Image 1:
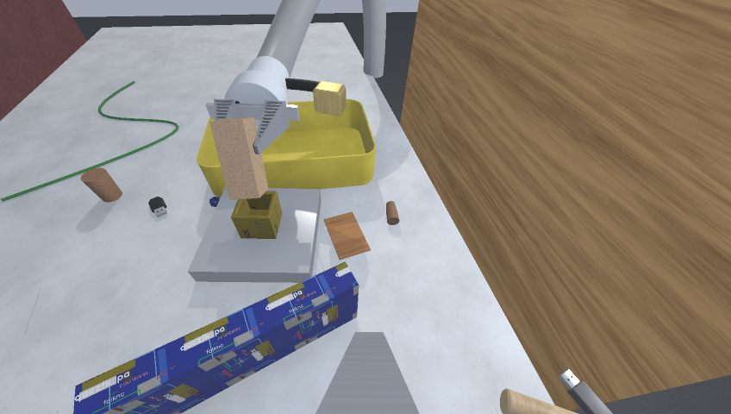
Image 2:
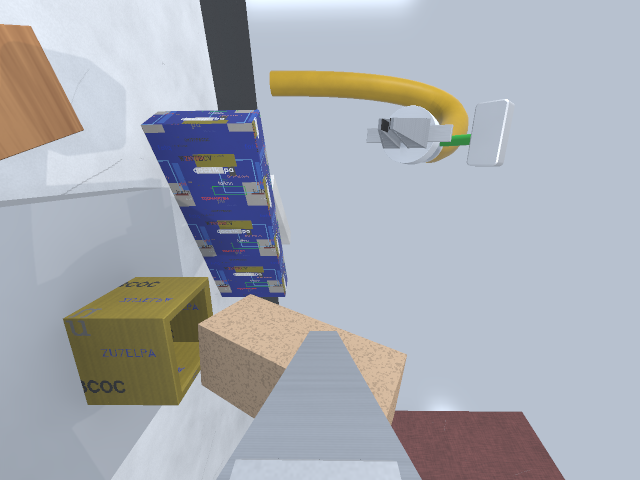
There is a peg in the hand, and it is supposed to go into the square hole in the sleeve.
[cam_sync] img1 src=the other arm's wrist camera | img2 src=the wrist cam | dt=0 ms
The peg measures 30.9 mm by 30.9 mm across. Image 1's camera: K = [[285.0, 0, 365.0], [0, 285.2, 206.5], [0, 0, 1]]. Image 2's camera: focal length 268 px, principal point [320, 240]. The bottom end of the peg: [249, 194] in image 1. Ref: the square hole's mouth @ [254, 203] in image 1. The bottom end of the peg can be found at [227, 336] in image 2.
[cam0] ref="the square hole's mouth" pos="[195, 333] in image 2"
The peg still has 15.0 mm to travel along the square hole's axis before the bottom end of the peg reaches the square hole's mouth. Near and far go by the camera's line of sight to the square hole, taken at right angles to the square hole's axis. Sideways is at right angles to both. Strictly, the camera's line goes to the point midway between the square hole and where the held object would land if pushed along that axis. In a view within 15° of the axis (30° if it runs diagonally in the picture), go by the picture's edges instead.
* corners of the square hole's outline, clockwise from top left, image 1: [243, 192], [272, 193], [266, 214], [235, 214]
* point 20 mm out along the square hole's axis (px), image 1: [250, 190]
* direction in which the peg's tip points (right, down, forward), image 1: [0.07, 0.93, 0.37]
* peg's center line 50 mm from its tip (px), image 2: [321, 382]
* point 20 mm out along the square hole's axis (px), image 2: [237, 333]
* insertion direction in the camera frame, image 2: [-1.00, 0.01, 0.02]
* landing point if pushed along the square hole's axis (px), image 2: [196, 336]
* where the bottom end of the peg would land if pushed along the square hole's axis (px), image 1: [253, 203]
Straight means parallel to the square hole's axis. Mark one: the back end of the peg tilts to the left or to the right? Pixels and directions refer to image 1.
right
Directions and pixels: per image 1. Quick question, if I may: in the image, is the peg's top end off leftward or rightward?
It is off 7° rightward.
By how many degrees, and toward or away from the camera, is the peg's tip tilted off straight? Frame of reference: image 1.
27 degrees, toward the camera.
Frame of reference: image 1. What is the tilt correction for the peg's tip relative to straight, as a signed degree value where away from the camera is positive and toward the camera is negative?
+27°
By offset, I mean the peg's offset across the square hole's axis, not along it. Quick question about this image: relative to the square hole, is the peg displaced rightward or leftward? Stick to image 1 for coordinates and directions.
It's displaced leftward.
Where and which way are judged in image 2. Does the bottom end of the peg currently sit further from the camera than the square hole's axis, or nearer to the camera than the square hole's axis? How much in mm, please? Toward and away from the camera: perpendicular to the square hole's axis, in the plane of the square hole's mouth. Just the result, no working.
further, 0.9 mm
